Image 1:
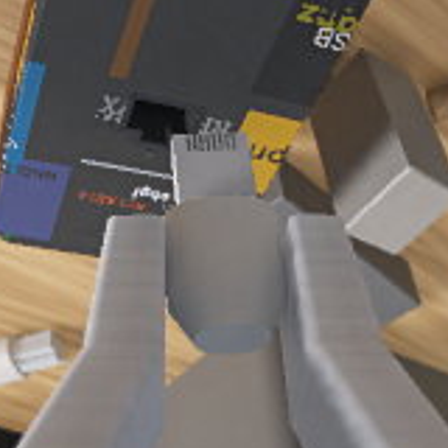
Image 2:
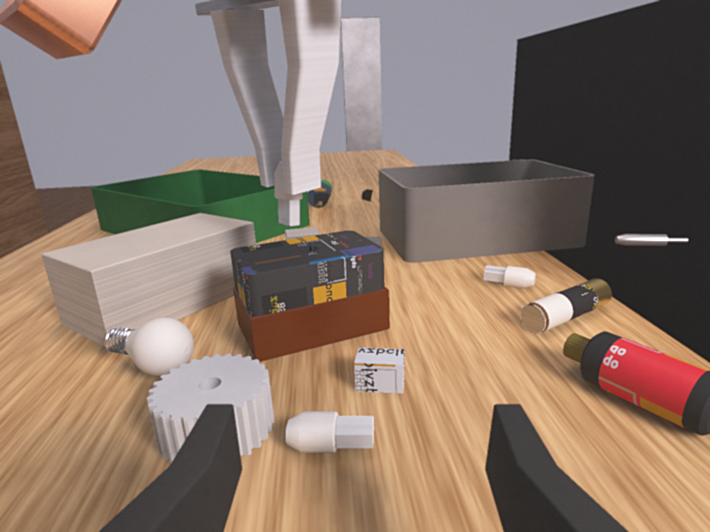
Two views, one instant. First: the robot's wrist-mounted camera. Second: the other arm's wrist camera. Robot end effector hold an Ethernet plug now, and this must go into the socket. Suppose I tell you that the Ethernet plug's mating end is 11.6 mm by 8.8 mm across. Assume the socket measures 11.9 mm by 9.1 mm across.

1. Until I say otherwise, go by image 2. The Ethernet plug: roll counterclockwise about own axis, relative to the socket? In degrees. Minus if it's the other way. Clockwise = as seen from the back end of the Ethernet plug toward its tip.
18
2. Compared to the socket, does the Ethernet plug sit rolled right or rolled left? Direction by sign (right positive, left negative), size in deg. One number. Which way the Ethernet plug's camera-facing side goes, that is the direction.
18
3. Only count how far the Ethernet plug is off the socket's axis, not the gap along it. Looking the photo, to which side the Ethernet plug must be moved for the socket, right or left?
Right
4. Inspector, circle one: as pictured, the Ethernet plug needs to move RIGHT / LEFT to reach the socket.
Right
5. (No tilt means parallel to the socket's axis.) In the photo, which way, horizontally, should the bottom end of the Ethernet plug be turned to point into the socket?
Right
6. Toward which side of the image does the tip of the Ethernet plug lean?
Left
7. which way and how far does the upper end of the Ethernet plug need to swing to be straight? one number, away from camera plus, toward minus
-3°
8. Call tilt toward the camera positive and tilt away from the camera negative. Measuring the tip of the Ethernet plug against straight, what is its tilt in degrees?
+3°
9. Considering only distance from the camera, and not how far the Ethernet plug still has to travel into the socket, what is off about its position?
It is too far from the camera
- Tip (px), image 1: (208, 146)
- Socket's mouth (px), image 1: (162, 119)
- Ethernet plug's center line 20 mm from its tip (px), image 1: (221, 248)
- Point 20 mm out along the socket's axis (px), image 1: (169, 198)
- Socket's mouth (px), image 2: (307, 248)
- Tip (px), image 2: (289, 224)
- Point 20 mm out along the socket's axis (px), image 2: (304, 215)
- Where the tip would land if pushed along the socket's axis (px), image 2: (291, 249)
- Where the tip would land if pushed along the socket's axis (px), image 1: (200, 88)
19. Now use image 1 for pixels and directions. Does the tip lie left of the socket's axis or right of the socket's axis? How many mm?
7.2 mm right
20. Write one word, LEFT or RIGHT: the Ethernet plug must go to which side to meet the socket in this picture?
LEFT
